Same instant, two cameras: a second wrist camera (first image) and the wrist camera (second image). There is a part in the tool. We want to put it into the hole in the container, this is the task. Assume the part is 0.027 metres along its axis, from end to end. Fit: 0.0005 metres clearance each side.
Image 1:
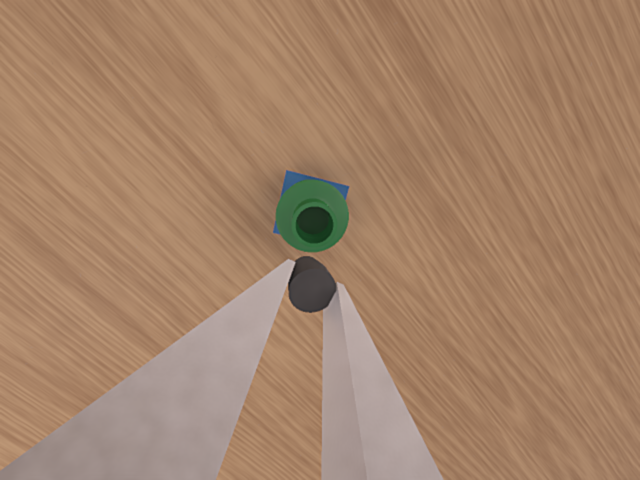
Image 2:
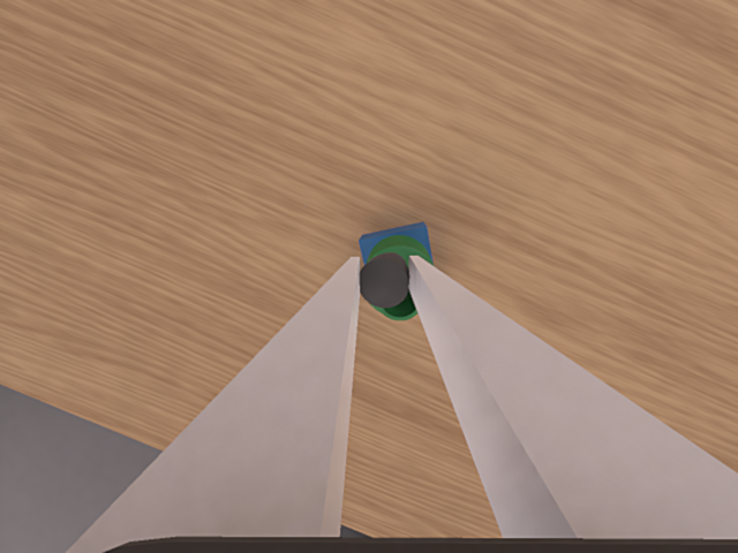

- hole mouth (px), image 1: [314, 225]
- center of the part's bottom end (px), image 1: [305, 269]
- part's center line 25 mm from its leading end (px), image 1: [312, 289]
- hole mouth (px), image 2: [399, 299]
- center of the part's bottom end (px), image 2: [391, 267]
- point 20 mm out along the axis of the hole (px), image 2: [400, 313]
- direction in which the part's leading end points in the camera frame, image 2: [0.24, -0.30, 0.92]
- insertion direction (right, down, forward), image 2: [0.11, -0.30, 0.95]
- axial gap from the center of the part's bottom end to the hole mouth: 13.3 mm
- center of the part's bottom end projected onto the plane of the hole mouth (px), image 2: [391, 261]
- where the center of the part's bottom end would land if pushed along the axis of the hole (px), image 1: [305, 262]
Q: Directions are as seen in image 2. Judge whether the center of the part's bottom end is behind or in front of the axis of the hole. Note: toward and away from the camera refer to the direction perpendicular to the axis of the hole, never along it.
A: in front
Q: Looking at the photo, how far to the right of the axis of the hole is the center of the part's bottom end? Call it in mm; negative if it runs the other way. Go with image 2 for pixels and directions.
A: -5.2
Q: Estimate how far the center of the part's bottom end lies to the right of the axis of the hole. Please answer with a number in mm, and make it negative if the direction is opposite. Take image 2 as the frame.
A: -5.2
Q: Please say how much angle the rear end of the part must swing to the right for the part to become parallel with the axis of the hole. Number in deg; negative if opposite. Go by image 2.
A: 8
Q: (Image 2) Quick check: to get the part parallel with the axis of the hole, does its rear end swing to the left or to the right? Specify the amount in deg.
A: right, 8 degrees
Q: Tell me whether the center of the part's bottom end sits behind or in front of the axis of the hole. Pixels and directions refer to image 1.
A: behind
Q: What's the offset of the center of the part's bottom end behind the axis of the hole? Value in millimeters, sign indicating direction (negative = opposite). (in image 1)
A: 24.5
